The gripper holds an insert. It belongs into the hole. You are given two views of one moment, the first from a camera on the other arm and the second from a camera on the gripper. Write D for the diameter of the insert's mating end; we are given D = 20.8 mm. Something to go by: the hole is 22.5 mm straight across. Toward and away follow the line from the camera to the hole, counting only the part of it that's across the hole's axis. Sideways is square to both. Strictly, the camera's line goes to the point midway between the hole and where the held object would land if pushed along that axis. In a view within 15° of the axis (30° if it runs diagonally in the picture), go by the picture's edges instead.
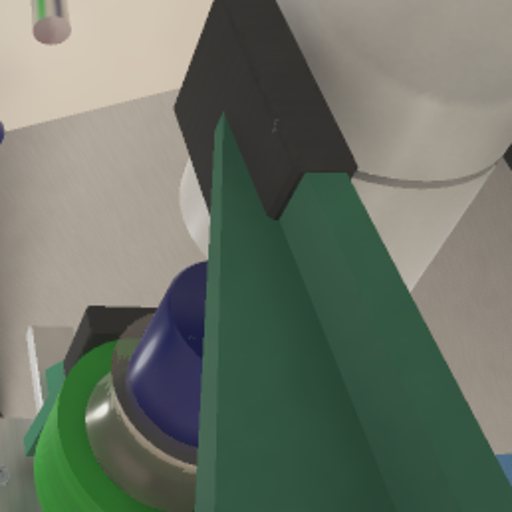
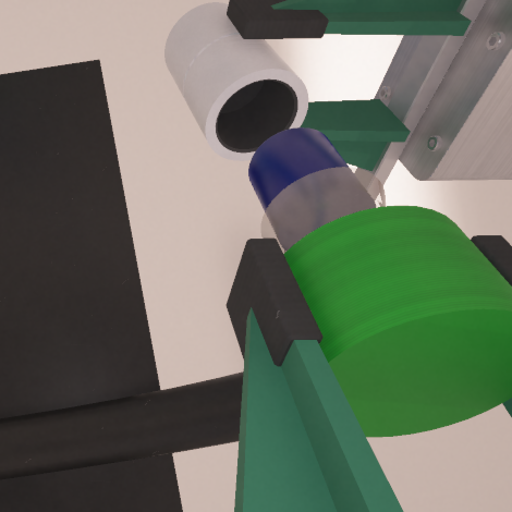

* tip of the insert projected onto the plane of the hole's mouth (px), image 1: (288, 216)
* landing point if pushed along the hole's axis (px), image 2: (255, 115)
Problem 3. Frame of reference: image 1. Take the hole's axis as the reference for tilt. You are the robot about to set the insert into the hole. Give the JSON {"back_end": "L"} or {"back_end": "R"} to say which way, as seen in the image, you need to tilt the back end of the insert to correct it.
{"back_end": "R"}
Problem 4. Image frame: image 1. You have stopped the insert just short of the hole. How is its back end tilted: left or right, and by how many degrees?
Left, 4°
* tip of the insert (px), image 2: (288, 161)
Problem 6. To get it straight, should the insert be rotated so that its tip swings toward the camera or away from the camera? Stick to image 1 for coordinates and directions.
Away from the camera
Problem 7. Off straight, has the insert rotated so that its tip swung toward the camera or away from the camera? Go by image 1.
Toward the camera
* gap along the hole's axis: 24 mm
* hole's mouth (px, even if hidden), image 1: (296, 219)
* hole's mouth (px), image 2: (256, 118)
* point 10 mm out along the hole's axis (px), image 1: (273, 264)
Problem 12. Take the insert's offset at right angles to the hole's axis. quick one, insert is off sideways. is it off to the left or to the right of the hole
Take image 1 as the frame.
to the left
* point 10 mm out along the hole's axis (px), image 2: (269, 136)
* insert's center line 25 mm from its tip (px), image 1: (189, 390)
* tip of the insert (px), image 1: (238, 317)
